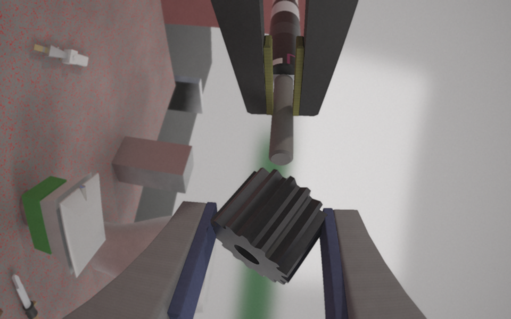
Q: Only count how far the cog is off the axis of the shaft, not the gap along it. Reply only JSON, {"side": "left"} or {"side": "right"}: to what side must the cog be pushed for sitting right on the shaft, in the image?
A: {"side": "left"}
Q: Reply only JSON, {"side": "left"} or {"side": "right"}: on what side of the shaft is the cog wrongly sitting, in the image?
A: {"side": "right"}
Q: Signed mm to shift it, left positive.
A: 2.2 mm
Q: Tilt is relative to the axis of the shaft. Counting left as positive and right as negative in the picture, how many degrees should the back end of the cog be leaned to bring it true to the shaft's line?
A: -31°
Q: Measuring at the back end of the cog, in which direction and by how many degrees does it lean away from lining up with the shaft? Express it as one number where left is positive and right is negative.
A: +31°
